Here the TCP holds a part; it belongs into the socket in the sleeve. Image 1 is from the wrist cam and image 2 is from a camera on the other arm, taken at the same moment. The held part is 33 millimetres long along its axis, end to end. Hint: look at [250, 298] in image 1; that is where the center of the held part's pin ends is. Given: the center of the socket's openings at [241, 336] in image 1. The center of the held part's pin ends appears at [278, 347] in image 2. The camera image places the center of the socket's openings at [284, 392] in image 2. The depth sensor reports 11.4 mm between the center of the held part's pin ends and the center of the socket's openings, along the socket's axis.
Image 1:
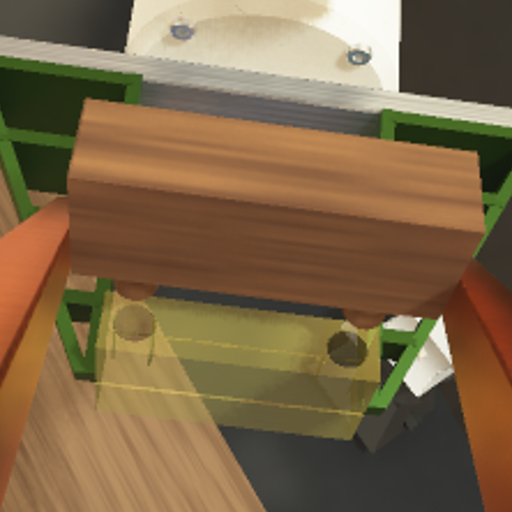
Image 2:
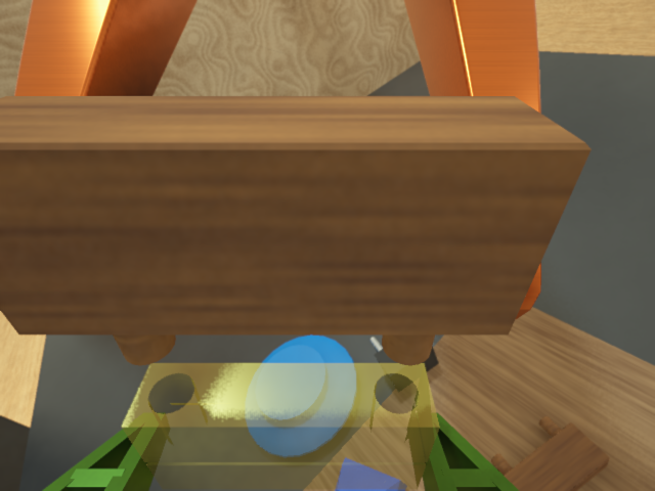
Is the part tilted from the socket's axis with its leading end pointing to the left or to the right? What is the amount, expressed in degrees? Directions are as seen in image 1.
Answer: 0°
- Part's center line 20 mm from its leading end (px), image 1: [268, 221]
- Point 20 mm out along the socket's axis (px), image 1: [257, 268]
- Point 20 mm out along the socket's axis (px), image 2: [273, 305]
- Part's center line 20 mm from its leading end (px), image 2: [264, 231]
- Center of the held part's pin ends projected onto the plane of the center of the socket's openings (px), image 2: [284, 392]
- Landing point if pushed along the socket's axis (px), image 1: [241, 336]
